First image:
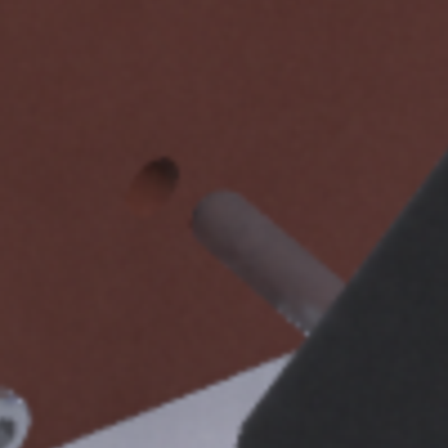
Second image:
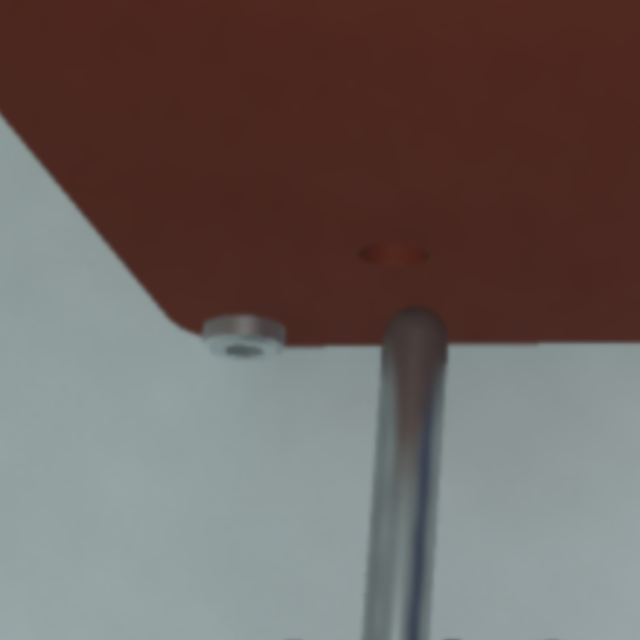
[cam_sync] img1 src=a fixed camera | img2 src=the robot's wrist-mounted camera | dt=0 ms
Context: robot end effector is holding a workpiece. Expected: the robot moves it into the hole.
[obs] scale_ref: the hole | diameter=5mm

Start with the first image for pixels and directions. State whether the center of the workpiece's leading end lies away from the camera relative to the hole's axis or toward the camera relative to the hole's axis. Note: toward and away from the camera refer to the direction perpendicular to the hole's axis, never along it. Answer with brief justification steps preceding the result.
The first image: leading end at (204, 206), hole at (152, 187)
The second image: leading end at (417, 308), hole at (393, 254)
Let g be the gap along the axis, d the offset away from the first image's camera, and s the offset downward in the first image
s ≈ -1.2 mm
In the first image it looks 4.0 mm out along the axis: 0.79 g + 0.62 d = 4.0
In the second image it looks 1.8 mm across the axis (right is positive): 0.82 d - 0.58 s = 1.8
Solving: g = 4.0 mm, d = 1.3 mm
=> away
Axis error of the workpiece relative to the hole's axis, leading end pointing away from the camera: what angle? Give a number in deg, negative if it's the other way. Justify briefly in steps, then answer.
Leading end at (204, 206)
10 mm back along its center line: (285, 275)
If it were straight, that would be at (291, 271)
The difference has a component of 1.8 px toward the camera
At about 8.03 px/mm, that's 1.8 / 8.03 = 0.2 mm
Its back end leans asin(0.2 / 10) = 1° that way, so its leading end points away from the camera
=> 1
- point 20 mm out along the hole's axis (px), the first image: (326, 318)
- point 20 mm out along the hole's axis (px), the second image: (387, 531)
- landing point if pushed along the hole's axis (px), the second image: (418, 255)
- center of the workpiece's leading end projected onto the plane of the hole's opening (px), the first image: (171, 181)
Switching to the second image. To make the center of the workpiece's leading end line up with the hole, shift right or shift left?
left
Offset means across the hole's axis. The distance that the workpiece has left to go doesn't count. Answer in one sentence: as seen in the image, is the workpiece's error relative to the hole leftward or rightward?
Its error is rightward.
